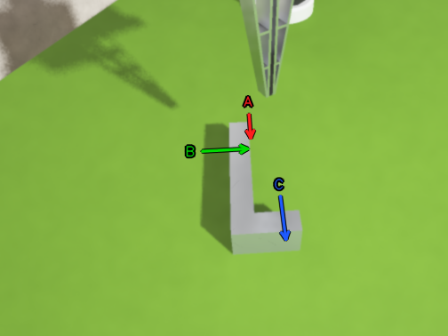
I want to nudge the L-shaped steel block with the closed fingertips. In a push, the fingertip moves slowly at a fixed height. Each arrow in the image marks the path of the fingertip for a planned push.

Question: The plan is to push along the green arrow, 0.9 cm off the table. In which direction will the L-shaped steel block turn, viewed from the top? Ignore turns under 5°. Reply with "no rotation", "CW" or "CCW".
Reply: CW
